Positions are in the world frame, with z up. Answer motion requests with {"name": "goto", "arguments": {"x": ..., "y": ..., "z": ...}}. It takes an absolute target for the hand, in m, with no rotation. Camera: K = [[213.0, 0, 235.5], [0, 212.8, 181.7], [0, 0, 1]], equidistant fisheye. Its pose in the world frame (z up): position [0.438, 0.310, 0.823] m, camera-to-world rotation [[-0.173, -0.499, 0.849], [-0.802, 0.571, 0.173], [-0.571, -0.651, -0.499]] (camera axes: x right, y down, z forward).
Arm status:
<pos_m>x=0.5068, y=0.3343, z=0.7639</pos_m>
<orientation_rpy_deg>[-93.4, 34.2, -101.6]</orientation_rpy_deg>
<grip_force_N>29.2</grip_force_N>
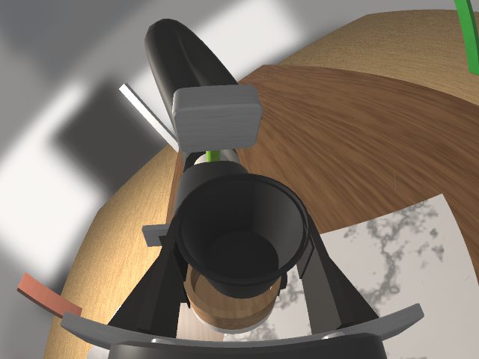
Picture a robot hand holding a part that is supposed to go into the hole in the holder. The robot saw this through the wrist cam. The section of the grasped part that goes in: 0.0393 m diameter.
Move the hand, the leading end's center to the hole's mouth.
{"name": "goto", "arguments": {"x": 0.5046, "y": 0.3429, "z": 0.7618}}

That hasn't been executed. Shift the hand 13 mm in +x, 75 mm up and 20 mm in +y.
{"name": "goto", "arguments": {"x": 0.5198, "y": 0.3543, "z": 0.8389}}
